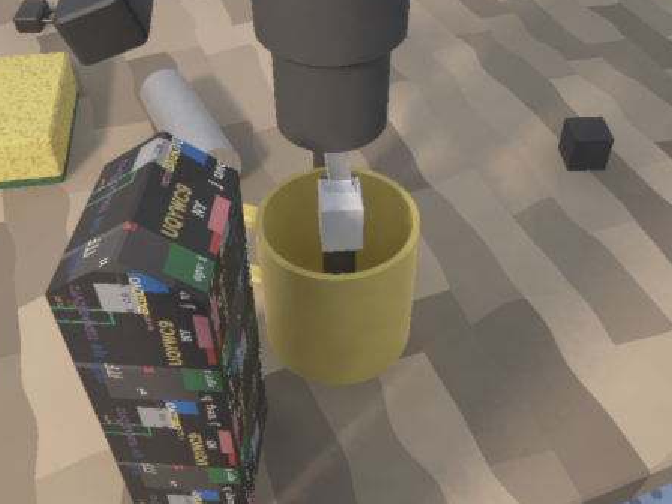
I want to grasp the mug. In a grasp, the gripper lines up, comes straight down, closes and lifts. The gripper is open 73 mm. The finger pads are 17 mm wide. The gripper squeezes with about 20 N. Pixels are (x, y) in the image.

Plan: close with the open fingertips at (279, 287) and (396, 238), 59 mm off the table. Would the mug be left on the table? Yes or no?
Yes
